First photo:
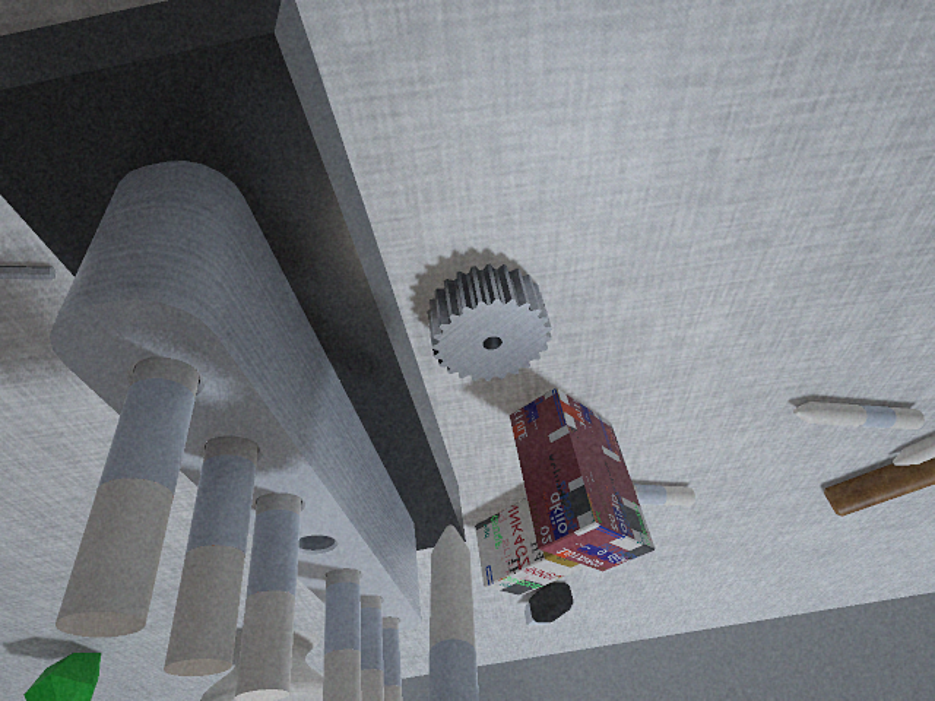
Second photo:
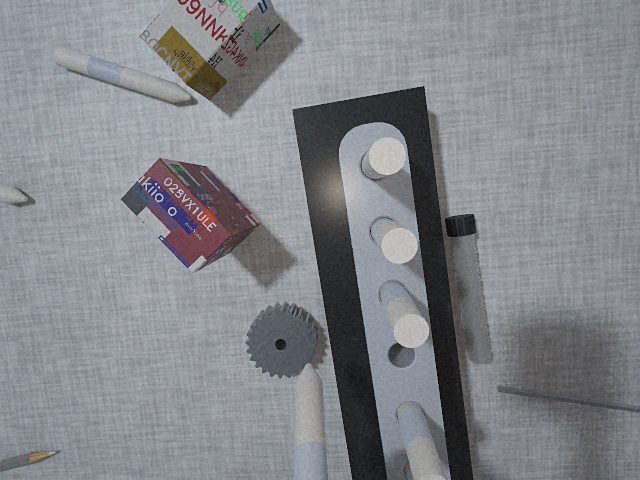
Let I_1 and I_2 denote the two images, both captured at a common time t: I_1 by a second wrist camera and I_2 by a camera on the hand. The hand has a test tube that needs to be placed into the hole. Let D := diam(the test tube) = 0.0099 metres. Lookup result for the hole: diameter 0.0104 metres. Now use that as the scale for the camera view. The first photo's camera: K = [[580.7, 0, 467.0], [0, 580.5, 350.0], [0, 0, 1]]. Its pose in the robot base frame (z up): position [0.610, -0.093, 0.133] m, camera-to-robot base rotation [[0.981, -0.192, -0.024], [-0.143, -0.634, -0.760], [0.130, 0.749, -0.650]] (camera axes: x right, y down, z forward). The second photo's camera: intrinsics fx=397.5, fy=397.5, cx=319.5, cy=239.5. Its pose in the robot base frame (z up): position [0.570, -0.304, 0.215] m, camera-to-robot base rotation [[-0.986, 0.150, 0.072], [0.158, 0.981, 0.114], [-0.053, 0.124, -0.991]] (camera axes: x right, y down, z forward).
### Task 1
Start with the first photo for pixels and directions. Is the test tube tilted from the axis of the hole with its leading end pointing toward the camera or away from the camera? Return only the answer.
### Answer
away
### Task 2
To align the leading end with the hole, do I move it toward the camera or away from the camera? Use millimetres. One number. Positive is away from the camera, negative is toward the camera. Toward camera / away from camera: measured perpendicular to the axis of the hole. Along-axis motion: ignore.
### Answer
7
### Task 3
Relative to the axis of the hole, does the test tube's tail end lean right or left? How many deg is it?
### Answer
left, 6.7°
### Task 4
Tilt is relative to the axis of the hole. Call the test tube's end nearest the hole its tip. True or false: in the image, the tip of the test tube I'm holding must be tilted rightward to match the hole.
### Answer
False
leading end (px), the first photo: (450, 528)
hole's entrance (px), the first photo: (315, 544)
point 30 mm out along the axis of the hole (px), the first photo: (309, 669)
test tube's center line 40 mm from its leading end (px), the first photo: (452, 673)
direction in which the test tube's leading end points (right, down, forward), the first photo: [-0.04, -0.47, 0.88]
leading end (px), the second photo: (308, 365)
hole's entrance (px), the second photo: (401, 355)
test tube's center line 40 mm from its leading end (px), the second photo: (310, 465)
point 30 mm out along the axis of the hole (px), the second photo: (416, 395)
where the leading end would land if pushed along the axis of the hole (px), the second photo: (309, 363)
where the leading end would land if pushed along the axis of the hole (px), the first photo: (449, 522)
